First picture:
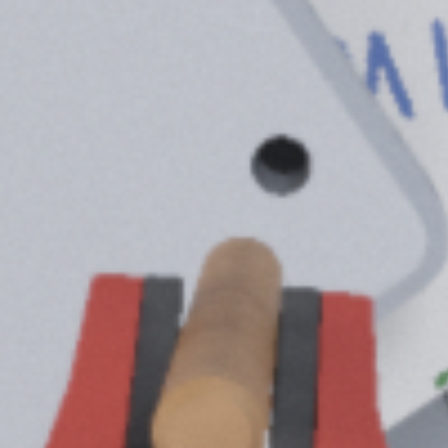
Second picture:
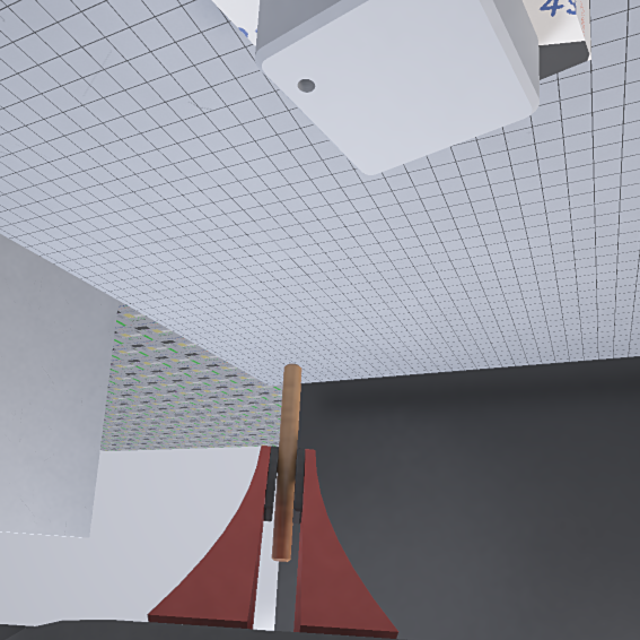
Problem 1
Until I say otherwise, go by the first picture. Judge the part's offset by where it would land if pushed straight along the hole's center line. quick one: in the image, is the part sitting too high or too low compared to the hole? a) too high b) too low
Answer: a
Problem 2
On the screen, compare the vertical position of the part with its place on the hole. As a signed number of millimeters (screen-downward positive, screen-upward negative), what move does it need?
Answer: +1 mm
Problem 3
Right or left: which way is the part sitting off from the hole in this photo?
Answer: left
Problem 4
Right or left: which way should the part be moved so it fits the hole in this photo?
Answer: right
